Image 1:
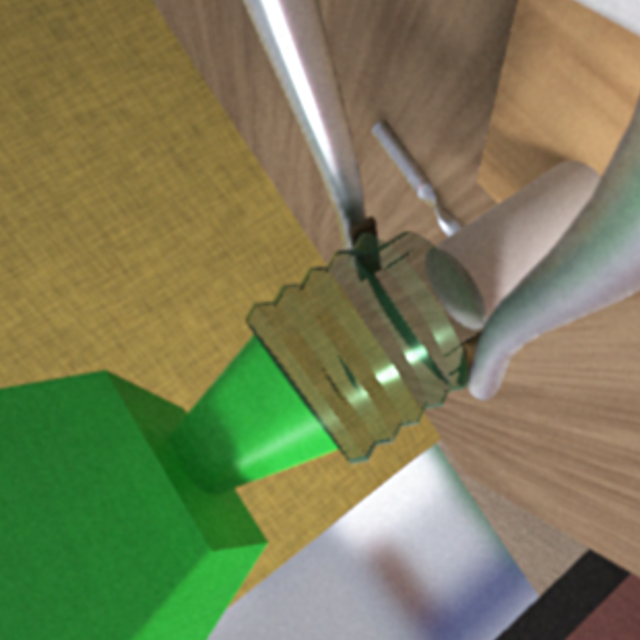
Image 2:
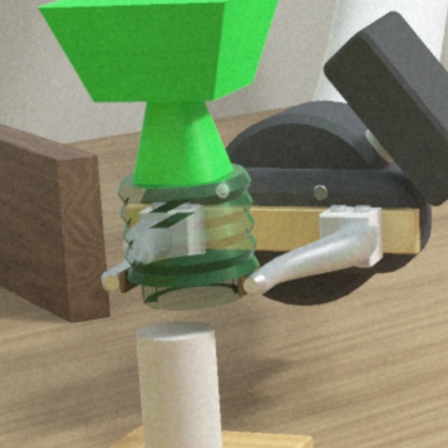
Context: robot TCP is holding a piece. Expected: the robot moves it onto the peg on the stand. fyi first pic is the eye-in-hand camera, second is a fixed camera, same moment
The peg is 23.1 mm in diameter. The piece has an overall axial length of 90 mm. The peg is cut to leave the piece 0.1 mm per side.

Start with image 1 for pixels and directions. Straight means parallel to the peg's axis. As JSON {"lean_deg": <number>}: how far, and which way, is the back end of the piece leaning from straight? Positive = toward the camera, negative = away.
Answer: {"lean_deg": -3}
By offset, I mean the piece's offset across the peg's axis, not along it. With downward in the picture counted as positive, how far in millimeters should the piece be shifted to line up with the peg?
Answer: +1 mm
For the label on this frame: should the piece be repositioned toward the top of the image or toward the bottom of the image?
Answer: Bottom
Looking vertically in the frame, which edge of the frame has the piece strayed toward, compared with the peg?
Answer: The top edge
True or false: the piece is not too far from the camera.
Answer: True
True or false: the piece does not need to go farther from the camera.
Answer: False
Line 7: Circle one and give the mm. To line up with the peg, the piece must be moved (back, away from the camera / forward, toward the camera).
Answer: Back, away from the camera, 10 mm
